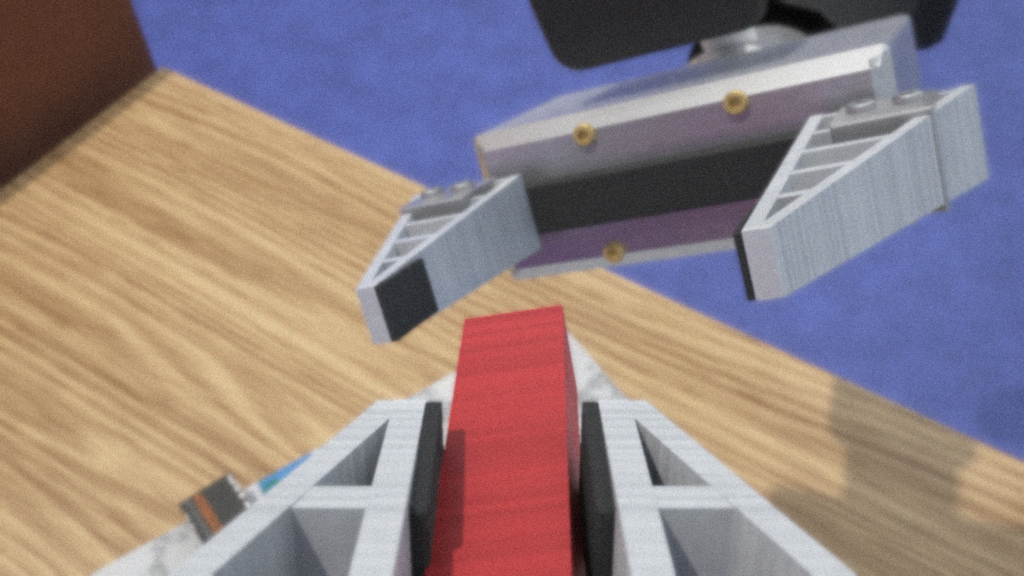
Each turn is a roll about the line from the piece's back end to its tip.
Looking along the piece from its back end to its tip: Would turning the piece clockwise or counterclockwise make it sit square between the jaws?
Clockwise

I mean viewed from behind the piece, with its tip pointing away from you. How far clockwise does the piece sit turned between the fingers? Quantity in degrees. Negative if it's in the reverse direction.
-10.2

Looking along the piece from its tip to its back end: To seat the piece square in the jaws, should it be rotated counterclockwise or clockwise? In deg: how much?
Counterclockwise, 10.2 degrees

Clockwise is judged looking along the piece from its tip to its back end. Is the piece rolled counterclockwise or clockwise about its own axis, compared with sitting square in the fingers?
Clockwise
